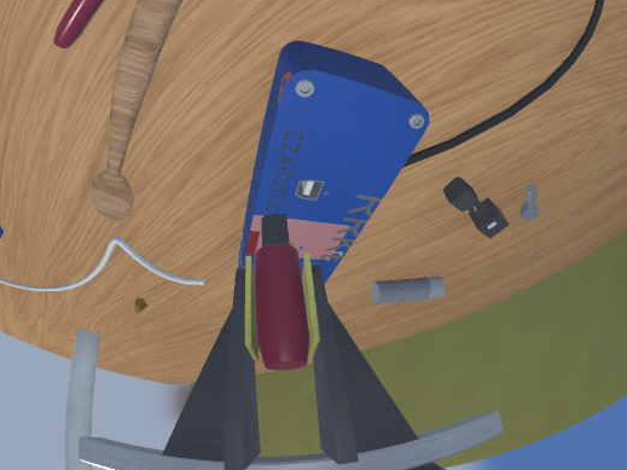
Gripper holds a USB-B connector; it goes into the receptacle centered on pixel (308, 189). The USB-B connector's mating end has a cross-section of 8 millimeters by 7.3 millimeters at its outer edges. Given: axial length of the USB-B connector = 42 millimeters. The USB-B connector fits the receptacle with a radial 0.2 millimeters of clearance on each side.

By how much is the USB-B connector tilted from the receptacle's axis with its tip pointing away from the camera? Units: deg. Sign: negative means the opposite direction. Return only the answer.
2

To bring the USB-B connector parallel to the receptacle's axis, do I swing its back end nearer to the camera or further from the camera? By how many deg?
2° further

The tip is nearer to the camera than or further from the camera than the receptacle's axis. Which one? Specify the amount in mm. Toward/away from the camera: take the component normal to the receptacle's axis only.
4.1 mm nearer

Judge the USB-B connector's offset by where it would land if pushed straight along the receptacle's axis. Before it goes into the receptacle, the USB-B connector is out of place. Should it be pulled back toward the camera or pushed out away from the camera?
Pushed out

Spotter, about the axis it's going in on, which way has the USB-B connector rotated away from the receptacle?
Counterclockwise

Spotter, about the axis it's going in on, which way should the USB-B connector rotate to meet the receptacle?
Clockwise

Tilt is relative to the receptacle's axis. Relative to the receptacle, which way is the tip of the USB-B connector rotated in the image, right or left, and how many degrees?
Left, 2 degrees

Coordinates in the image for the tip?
(274, 222)

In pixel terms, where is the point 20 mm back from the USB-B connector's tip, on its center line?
(278, 280)

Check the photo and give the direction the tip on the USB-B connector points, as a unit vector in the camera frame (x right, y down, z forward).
[-0.11, -0.79, 0.61]

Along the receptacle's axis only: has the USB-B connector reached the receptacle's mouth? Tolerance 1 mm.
no

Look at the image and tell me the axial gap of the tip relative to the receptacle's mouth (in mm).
17.4

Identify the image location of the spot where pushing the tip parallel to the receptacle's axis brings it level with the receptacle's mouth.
(273, 184)

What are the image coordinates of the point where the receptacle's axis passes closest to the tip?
(314, 227)
